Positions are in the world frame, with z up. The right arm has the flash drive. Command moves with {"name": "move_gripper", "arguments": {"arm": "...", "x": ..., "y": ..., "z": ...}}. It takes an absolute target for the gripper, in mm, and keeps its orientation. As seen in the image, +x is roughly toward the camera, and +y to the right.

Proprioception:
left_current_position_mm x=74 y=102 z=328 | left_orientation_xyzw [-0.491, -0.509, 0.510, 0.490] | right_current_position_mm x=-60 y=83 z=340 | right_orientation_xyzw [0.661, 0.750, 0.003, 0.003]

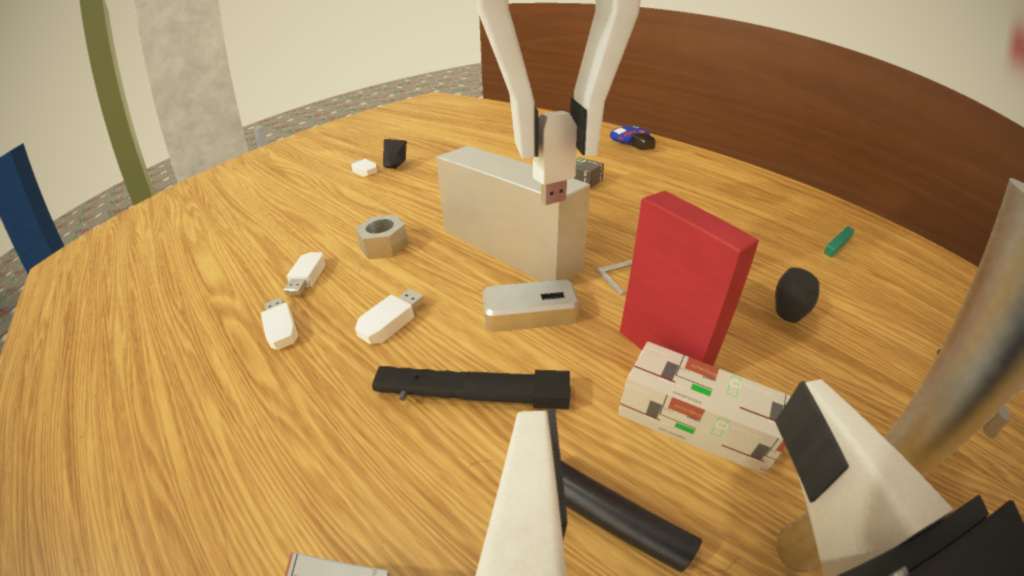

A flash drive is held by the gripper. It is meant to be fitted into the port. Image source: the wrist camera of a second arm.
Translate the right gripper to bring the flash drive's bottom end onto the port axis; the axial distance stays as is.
{"name": "move_gripper", "arguments": {"arm": "right", "x": -56, "y": 84, "z": 340}}
